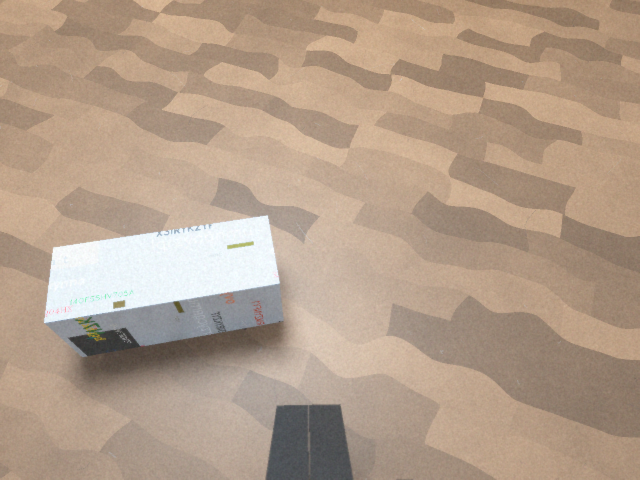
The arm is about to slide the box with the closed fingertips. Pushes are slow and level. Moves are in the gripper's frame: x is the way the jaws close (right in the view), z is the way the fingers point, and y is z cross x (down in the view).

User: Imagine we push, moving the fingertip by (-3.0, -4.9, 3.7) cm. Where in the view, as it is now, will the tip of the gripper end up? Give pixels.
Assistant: (225, 265)

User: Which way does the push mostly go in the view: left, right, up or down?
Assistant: up

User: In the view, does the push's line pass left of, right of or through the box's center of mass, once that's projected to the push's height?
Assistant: Right of it

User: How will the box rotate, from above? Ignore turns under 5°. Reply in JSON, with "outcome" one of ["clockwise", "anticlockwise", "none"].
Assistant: {"outcome": "anticlockwise"}
